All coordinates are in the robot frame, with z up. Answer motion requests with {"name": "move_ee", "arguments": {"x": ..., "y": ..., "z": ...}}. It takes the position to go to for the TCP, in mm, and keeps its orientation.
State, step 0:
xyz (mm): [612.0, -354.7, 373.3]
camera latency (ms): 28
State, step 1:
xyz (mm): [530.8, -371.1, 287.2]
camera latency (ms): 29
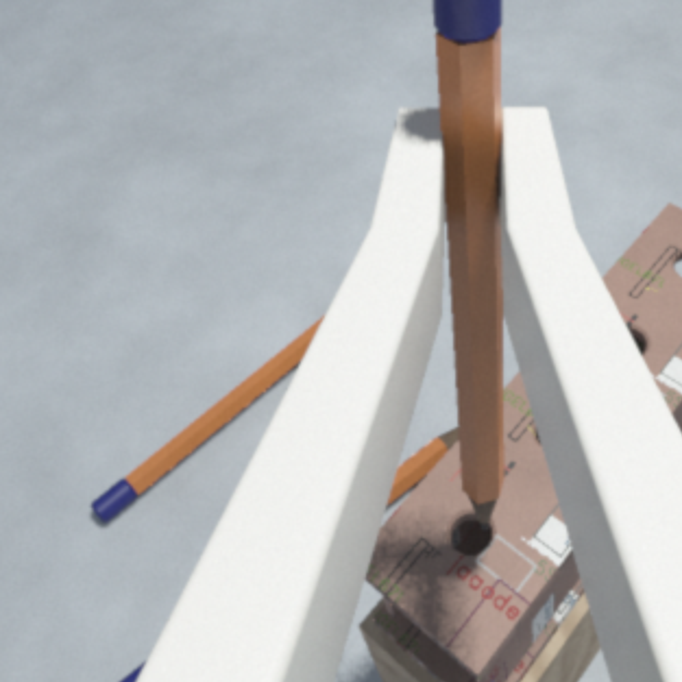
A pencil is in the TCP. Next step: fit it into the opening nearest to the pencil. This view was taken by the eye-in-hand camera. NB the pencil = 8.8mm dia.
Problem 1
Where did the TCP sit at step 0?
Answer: [612.0, -354.7, 373.3]
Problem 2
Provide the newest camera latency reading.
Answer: 29 ms
